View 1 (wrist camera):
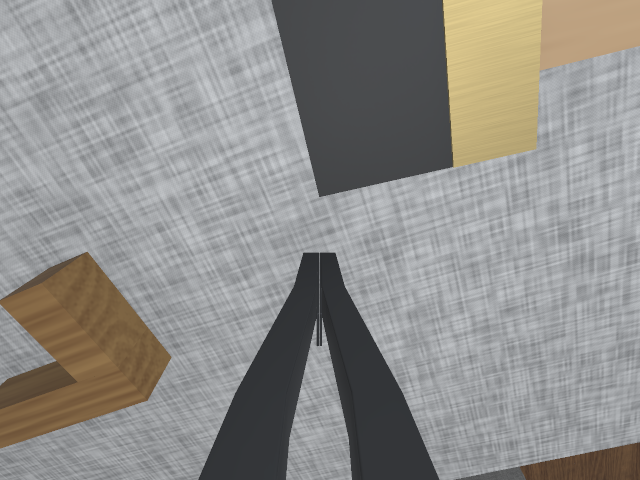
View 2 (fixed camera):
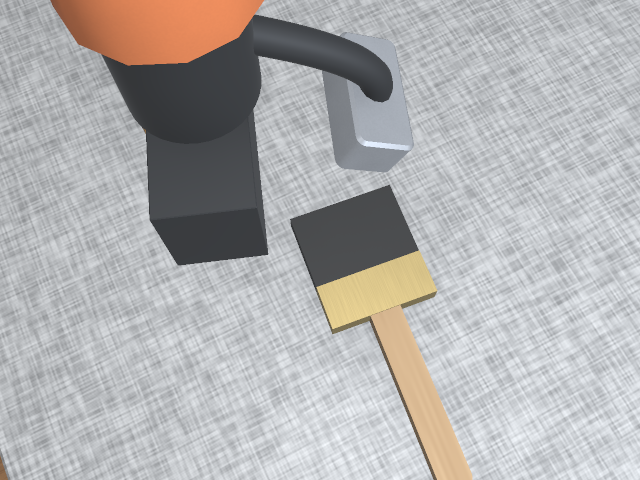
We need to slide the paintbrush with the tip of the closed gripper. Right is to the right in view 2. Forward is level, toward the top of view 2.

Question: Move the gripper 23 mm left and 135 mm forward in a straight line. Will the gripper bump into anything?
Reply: Yes.
